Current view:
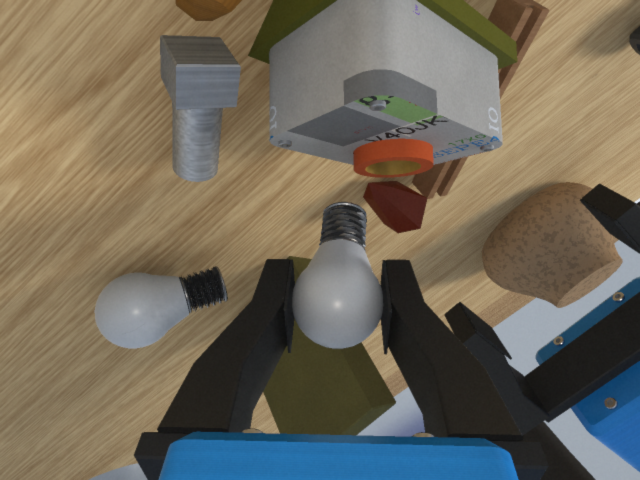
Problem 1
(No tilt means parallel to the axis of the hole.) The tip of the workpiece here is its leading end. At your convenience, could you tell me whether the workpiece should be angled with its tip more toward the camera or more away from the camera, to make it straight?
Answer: Toward

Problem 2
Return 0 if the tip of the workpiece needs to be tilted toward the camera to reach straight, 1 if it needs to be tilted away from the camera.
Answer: 0

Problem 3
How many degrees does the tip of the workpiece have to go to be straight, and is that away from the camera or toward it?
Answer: 27°, toward the camera

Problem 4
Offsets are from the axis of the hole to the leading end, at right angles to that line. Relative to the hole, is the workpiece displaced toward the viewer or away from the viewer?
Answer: Away from the viewer

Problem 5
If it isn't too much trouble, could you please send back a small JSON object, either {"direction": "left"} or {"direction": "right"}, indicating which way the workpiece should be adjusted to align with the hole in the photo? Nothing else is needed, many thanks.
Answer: {"direction": "right"}

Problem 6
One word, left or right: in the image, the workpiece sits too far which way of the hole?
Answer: left

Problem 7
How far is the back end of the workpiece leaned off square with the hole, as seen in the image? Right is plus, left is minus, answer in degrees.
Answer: -4°

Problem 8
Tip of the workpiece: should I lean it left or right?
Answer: Left.
